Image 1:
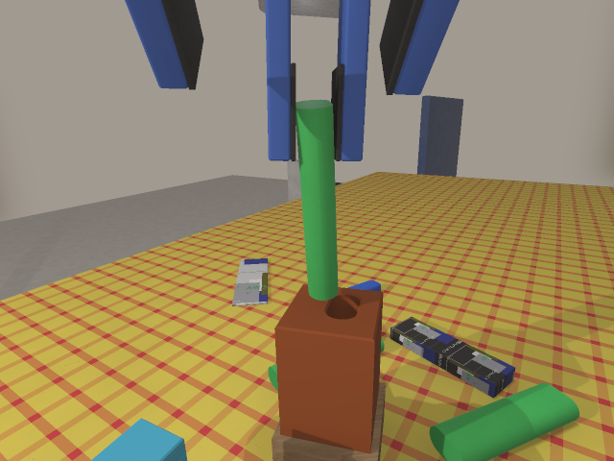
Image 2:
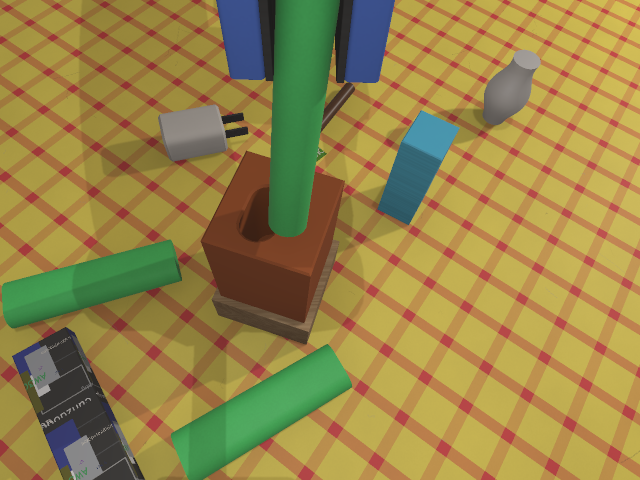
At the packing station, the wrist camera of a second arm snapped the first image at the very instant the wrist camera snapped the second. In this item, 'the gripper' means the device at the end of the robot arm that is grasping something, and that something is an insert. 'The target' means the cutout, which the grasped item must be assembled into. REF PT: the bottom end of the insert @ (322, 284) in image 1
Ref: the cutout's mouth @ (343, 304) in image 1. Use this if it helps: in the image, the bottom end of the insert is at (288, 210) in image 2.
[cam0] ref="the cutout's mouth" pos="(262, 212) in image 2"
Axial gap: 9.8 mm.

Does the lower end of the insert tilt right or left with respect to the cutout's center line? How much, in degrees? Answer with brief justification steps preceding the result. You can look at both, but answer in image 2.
Lower end at (288, 210)
50 mm back along its center line: (297, 104)
If it were straight, that would be at (289, 122)
The difference has a component of 9.7 px right
At about 3.35 px/mm, that's 9.7 / 3.35 = 2.9 mm
Its top leans asin(2.9 / 50) = 3° that way, so its lower end points left
Answer: 3° left
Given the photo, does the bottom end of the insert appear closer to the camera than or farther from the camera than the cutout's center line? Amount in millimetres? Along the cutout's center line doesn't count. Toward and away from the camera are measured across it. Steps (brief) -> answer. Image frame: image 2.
Image 2: lower end at (288, 210), cutout at (262, 212)
Image 1: lower end at (322, 284), cutout at (343, 304)
Let g be the gap along the axis, d the offset away from image 2's camera, and s the offset to the right in image 2
s ≈ 10.2 mm
In image 2 it looks 0.1 mm out along the axis: 0.51 g + 0.86 d - 0.05 s = 0.1
In image 1 it looks 10.0 mm out along the axis: 0.88 g - 0.47 d - 0.1 s = 10.0
Solving: g = 9.8 mm, d = -5.1 mm
Answer: 5.1 mm closer
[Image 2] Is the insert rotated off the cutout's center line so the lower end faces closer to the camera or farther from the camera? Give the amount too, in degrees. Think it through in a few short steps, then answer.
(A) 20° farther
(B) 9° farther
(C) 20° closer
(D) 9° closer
Lower end at (288, 210)
50 mm back along its center line: (297, 104)
If it were straight, that would be at (289, 122)
The difference has a component of 19.4 px farther from the camera
At about 2.56 px/mm, that's 19.4 / 2.56 = 7.6 mm
Its top leans asin(7.6 / 50) = 9° that way, so its lower end points closer to the camera
Answer: D
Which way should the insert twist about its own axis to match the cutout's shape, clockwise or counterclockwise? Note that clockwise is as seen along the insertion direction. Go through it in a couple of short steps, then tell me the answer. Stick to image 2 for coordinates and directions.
Across its lower end, its midline runs from (268, 208) to (307, 211)
Matched to the cutout, that would run from (270, 204) to (306, 215)
So it's rolled about 18° counterclockwise
Answer: clockwise
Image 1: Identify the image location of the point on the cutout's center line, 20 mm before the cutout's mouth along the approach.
(343, 269)
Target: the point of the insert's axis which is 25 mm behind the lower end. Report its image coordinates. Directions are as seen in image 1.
(320, 242)
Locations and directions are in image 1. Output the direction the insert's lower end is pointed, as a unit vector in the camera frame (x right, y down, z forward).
[0.06, 0.89, 0.44]
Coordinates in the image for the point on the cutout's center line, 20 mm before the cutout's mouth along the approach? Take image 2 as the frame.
(260, 184)
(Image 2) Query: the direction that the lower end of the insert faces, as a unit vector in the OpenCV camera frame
[-0.12, 0.57, 0.81]
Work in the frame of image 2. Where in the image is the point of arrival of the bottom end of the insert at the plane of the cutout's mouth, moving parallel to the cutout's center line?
(287, 222)
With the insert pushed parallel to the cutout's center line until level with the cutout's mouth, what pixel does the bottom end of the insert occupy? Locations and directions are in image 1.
(322, 301)
